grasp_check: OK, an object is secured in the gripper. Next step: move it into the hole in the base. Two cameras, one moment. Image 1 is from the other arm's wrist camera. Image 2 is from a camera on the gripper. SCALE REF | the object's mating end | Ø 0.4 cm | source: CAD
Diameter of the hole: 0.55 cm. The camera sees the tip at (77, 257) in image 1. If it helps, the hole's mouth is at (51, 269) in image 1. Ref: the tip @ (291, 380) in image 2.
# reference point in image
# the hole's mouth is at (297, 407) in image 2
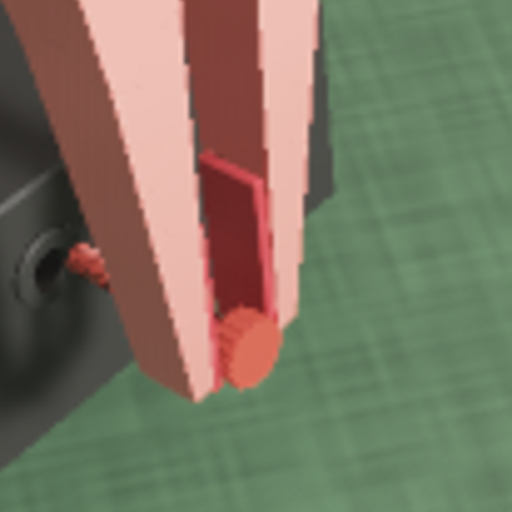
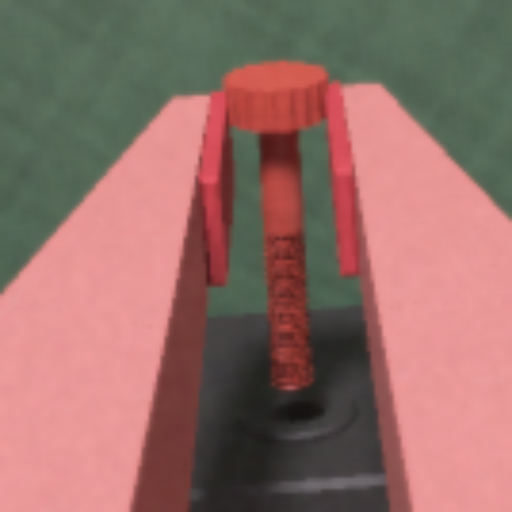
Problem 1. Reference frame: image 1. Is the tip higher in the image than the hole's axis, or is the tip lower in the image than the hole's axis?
Higher
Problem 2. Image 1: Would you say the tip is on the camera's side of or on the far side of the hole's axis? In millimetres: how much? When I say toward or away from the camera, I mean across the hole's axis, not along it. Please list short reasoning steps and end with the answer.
Image 1: tip at (77, 257), hole at (51, 269)
Image 2: tip at (291, 380), hole at (297, 407)
Let g be the gap along the axis, d the offset away from image 1's camera, and s the offset downward in image 1
s ≈ -3.0 mm
In image 1 it looks 2.1 mm out along the axis: 0.82 g + 0.57 d = 2.1
In image 2 it looks -0.4 mm across the axis (right is positive): -0.56 d + 0.83 s = -0.4
Solving: g = 5.2 mm, d = -3.7 mm
Answer: 3.7 mm to the camera's side
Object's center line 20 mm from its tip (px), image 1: (192, 319)
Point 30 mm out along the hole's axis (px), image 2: (276, 120)
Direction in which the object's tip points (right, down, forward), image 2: [0.04, 0.97, 0.25]
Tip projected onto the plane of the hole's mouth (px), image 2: (295, 430)
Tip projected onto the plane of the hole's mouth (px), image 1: (48, 240)
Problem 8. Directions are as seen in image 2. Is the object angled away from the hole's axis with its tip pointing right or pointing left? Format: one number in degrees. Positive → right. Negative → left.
-1
